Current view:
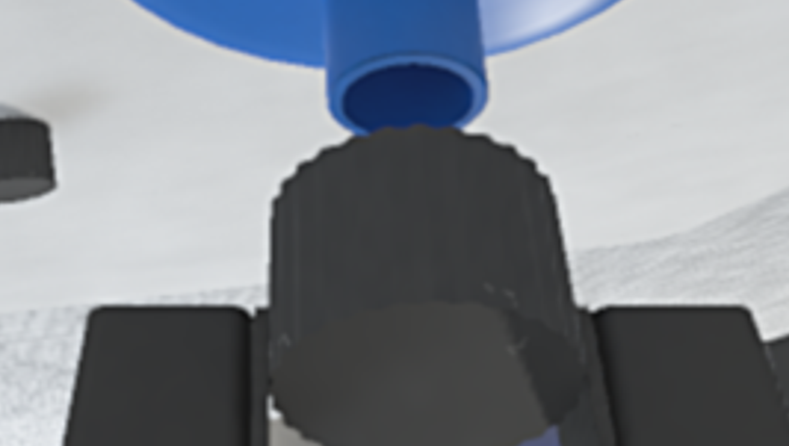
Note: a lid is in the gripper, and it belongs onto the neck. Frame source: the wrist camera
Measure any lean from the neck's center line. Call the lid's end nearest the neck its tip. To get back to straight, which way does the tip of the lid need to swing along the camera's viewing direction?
Toward the camera
